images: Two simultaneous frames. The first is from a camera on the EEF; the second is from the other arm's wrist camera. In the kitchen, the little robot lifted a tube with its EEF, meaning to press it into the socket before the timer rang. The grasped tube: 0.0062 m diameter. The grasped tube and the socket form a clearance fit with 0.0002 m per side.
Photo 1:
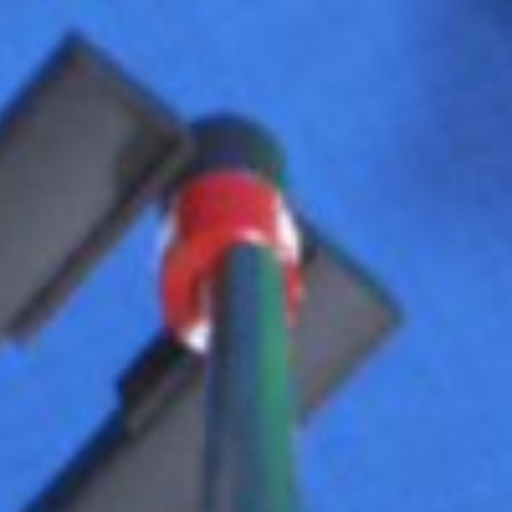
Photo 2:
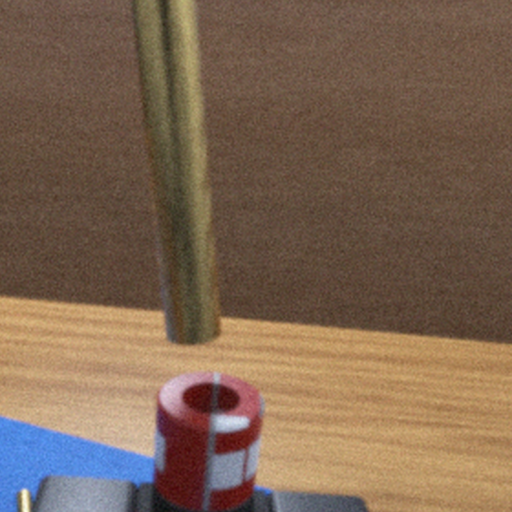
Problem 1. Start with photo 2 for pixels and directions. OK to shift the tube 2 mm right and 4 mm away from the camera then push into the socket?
Not yet. That move goes the wrong way. Swing the tube's rear end 9° right and 7° toward the camera, pivoting on its tip. Move the tube 2 mm right and 4 mm toward the camera. Then slide it straight in.
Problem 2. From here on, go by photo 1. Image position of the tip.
(245, 275)
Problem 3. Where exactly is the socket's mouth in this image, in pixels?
(227, 294)
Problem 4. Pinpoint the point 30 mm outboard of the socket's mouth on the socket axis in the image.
(235, 488)
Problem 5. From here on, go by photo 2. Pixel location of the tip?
(193, 335)
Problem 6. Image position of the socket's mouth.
(210, 397)
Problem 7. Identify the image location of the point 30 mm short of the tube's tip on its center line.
(167, 48)
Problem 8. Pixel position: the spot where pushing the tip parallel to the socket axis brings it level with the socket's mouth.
(191, 376)
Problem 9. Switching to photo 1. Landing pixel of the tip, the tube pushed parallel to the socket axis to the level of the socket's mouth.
(243, 244)
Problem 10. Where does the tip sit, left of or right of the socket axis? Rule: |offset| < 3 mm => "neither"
neither
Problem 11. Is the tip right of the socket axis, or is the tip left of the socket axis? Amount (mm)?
right, 2 mm
